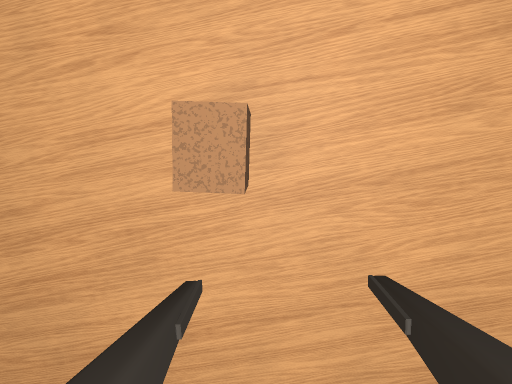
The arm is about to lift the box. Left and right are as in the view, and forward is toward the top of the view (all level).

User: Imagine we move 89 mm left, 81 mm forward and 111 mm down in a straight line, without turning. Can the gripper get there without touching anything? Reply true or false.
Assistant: false
